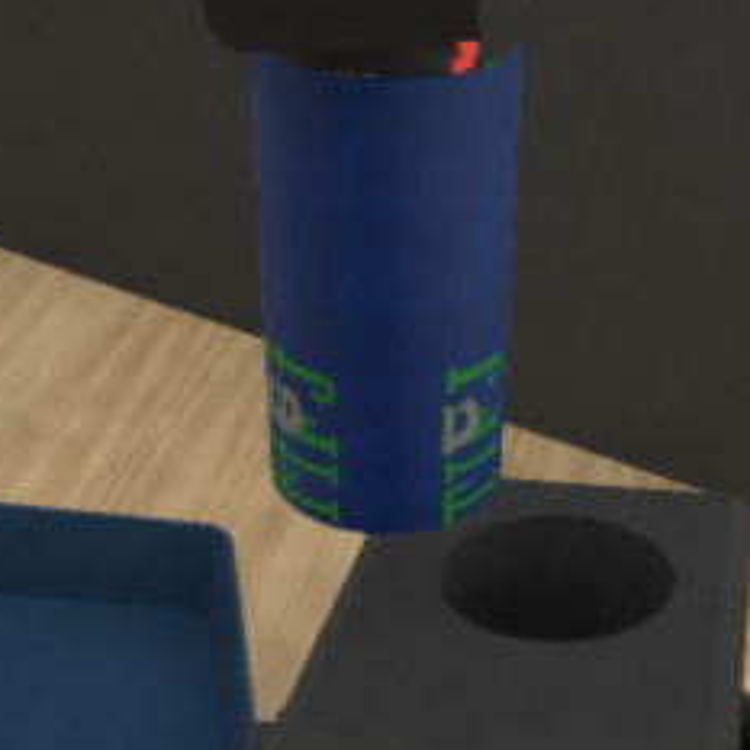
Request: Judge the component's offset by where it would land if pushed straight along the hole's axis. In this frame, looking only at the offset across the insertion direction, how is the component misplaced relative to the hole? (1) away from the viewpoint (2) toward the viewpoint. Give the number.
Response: 2
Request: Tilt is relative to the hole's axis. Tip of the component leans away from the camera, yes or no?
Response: Yes
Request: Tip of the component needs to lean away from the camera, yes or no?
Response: No
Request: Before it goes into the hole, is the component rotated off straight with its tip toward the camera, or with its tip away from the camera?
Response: It's rotated with its tip away from the camera.
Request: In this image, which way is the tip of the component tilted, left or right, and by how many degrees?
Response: Left, 3 degrees
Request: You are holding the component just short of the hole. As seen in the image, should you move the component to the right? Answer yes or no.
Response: Yes
